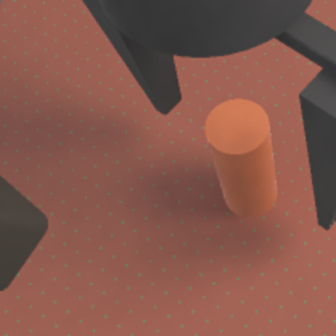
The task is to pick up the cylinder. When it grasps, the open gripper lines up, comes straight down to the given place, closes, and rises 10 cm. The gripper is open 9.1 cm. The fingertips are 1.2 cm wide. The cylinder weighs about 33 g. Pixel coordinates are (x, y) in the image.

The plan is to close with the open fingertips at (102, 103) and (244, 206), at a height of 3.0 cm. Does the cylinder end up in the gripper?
No
